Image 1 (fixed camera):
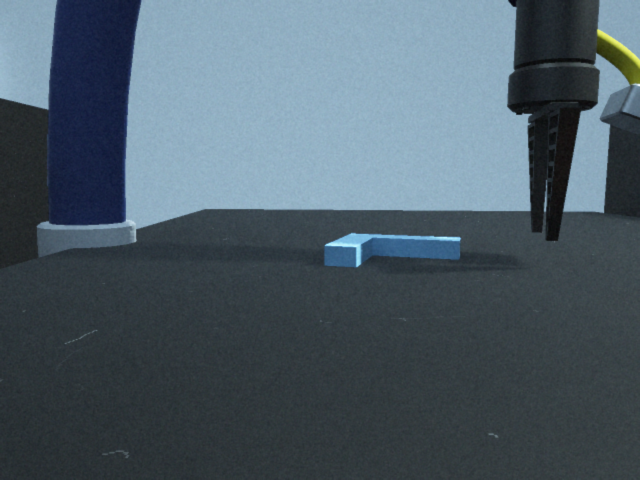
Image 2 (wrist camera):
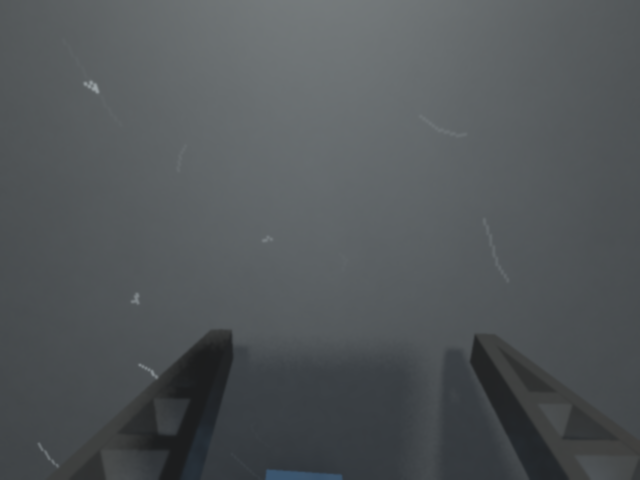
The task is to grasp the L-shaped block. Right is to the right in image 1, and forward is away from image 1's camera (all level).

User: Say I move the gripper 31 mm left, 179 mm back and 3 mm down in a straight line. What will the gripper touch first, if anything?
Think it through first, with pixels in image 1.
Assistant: Path of the gripper's tip: [543, 236] to [635, 286]
Height above the table: 21 mm to 18 mm
Nothing is in the way.
Answer: Nothing
